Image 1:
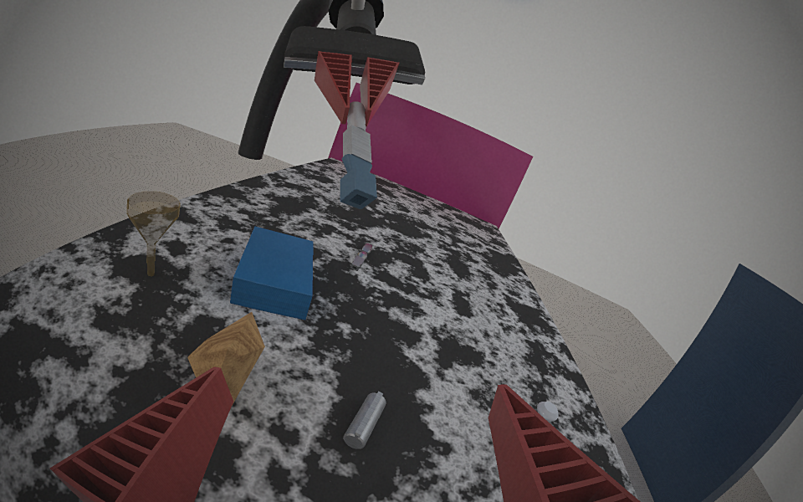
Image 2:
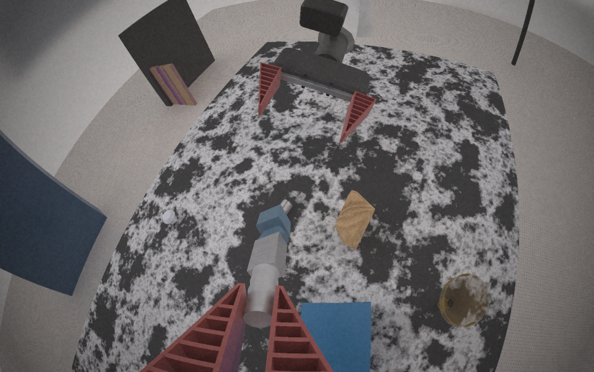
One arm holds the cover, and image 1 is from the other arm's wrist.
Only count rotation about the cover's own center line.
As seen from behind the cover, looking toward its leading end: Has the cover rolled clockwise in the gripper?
no
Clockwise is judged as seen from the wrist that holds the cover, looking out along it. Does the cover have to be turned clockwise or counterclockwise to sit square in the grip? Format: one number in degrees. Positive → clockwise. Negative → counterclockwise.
26.9
